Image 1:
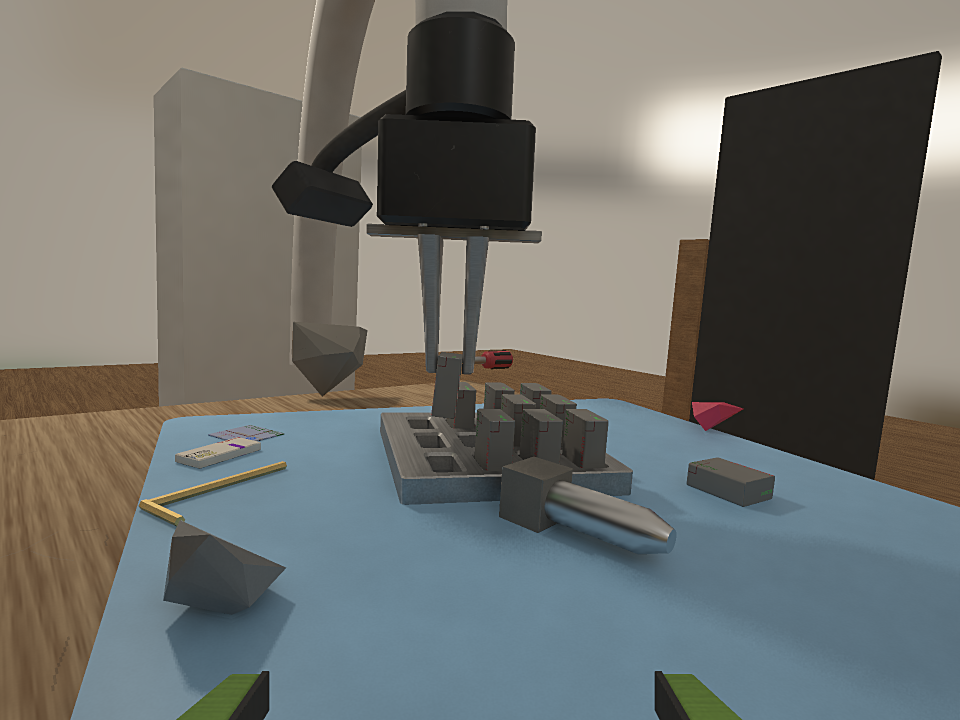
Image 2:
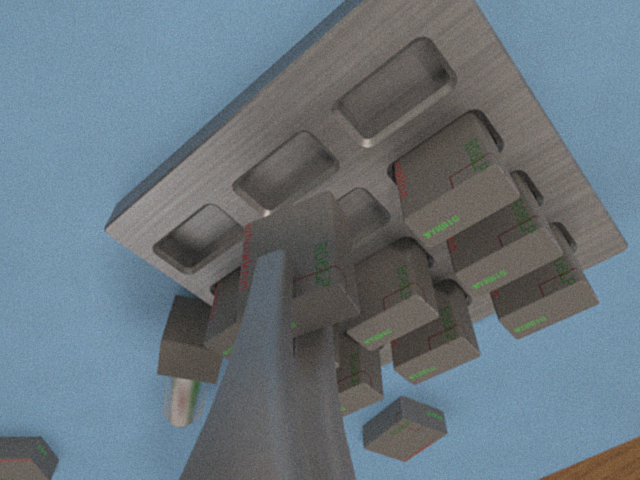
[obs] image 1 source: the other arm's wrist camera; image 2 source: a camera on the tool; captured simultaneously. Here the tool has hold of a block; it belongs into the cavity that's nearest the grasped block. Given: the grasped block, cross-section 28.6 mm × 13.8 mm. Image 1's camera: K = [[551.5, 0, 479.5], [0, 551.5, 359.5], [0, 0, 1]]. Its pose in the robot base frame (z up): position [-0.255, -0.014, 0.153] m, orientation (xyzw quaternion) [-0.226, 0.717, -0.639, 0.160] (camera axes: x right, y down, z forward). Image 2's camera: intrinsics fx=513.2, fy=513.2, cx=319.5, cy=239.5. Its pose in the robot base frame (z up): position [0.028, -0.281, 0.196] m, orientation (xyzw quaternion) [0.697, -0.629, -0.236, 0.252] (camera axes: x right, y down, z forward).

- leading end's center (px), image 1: x=444, y=412
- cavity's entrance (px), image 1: x=431, y=439
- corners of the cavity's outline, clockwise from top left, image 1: x=415, y=433, x=439, y=432, x=448, y=446, x=422, y=447
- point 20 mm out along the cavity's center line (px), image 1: x=433, y=407
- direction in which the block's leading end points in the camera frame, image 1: [-0.13, 0.99, 0.10]
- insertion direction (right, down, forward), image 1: [-0.06, 0.99, 0.13]
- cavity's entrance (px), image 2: x=285, y=176
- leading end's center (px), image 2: x=296, y=223
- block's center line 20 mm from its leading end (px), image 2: x=297, y=272
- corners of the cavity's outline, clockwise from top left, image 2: x=234, y=187, x=304, y=132, x=337, y=166, x=268, y=215
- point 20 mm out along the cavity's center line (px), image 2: x=280, y=215
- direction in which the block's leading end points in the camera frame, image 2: [-0.04, -0.68, 0.73]
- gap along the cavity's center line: 16.7 mm
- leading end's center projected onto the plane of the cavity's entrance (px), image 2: x=299, y=190
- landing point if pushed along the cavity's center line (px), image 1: x=442, y=439
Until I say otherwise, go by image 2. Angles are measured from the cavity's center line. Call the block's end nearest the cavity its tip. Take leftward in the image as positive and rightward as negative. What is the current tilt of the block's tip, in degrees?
3.5°
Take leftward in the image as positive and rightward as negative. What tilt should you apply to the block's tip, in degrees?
-3.5°
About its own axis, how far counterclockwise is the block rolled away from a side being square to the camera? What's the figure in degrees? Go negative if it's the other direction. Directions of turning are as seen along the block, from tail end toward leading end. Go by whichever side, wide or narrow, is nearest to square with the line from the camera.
27.5
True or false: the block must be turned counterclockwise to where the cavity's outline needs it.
True
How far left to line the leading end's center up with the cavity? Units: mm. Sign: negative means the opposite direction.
4.8
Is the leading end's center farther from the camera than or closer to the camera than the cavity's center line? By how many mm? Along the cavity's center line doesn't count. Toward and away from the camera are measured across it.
4.9 mm farther
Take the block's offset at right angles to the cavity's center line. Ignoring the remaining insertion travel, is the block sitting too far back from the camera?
Yes.
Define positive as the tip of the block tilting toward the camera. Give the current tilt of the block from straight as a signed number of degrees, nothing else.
2.4
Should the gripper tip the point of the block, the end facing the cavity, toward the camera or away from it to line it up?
Away from it
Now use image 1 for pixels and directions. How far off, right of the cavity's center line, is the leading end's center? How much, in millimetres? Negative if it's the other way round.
6.8
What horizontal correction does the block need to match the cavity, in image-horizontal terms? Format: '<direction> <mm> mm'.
left 6.8 mm
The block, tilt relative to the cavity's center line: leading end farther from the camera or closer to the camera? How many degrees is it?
1.4 degrees closer
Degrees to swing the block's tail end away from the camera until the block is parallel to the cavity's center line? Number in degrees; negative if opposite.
-1.4
